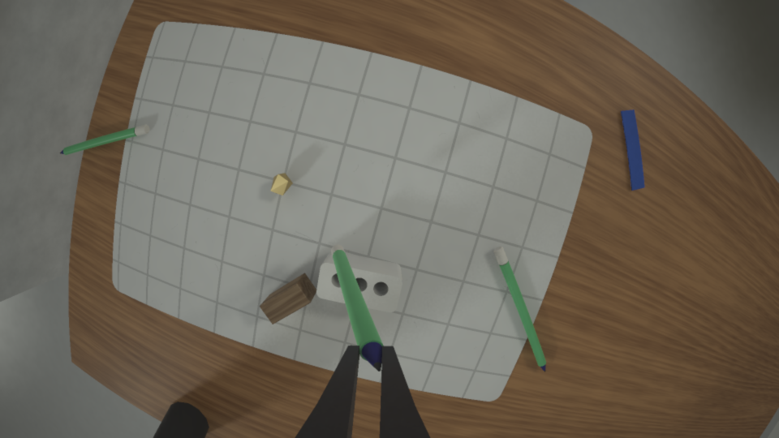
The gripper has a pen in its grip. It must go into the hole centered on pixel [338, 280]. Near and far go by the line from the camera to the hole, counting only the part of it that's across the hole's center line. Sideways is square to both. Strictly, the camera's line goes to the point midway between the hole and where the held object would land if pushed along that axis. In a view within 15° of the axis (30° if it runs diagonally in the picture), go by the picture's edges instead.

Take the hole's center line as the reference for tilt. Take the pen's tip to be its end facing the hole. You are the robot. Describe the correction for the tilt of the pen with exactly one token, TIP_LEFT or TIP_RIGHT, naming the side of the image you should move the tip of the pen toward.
TIP_RIGHT
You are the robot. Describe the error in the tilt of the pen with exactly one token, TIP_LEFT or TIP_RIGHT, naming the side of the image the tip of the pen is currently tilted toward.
TIP_LEFT
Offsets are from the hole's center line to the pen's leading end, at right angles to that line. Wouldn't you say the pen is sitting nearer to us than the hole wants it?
Yes
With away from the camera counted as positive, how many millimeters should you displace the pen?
23.2 mm
